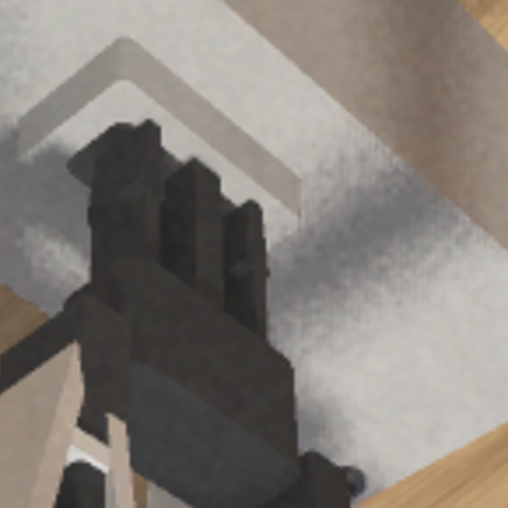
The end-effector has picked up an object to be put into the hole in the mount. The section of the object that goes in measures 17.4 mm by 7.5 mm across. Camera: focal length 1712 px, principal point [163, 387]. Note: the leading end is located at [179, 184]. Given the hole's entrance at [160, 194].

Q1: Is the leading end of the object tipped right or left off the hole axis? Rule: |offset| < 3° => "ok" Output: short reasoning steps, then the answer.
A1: Leading end at [179, 184]
30 mm back along its center line: [180, 422]
If it were straight, that would be at [178, 421]
The difference has a component of 1.9 px right
At about 11.87 px/mm, that's 1.9 / 11.87 = 0.2 mm
Its back end leans asin(0.2 / 30) = 0° that way
Answer: ok
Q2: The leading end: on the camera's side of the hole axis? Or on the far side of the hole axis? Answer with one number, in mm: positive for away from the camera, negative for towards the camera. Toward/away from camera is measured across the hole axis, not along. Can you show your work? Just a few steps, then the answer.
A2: Leading end at [179, 184], hole at [160, 194]
Gap along the axis ≈ 0.2 mm
Pushed straight in, it lands at [179, 182]
Its miss has a component of 12.0 px towards the camera
Scale that way ≈ 7.81 px/mm
Offset = 12.0 / 7.81 = 1.5 mm
Answer: -1.5
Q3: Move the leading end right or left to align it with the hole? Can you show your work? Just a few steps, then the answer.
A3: Leading end at [179, 184], hole at [160, 194]
Gap along the axis ≈ 0.2 mm
Pushed straight in, it lands at [179, 182]
Its miss has a component of 18.4 px right
Scale that way ≈ 10.39 px/mm
Offset = 18.4 / 10.39 = 1.8 mm
Answer: Left
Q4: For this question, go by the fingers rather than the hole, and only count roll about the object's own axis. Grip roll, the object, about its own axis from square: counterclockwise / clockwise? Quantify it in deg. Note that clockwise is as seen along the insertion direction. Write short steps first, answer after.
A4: Across its leading end, its midline runs from [151, 204] to [207, 163]
Square in the fingers, that would run from [151, 204] to [207, 163]
So it's rolled about 0°
Answer: 0°
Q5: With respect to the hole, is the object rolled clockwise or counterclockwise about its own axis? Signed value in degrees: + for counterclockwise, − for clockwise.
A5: 0
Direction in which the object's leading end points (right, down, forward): [0.00, -0.75, 0.67]
